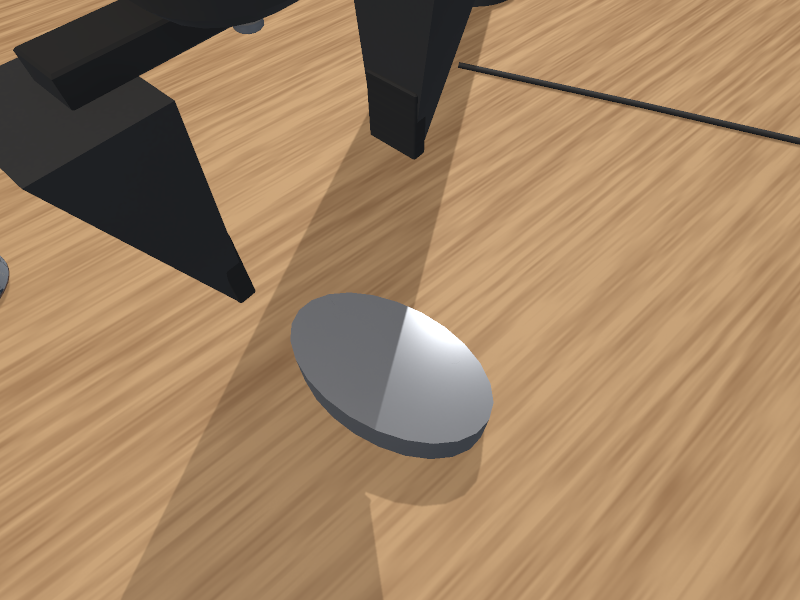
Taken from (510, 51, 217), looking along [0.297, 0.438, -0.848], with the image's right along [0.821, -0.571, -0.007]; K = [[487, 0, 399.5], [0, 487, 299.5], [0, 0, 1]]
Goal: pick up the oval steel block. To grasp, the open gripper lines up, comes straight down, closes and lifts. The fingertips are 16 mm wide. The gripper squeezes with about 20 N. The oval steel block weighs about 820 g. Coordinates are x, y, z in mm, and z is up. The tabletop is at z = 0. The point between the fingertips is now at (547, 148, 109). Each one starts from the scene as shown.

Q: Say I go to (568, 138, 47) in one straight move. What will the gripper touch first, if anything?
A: Nothing

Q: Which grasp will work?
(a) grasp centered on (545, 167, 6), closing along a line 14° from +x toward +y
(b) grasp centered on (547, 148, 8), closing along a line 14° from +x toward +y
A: (b)

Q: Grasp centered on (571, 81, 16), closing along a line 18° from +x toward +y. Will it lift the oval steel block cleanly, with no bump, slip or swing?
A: No

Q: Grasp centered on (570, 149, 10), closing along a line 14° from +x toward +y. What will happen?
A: A finger hits the oval steel block on the way in.

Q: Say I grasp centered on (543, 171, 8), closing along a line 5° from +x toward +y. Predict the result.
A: It slips out as the fingers close.

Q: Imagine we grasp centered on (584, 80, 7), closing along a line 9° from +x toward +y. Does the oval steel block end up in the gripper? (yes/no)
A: no

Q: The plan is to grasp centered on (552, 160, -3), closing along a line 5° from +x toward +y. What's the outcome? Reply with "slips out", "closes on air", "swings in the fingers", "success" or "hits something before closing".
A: hits something before closing

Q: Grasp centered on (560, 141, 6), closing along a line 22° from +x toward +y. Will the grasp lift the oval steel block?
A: No

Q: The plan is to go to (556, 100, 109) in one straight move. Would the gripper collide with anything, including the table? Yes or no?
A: No
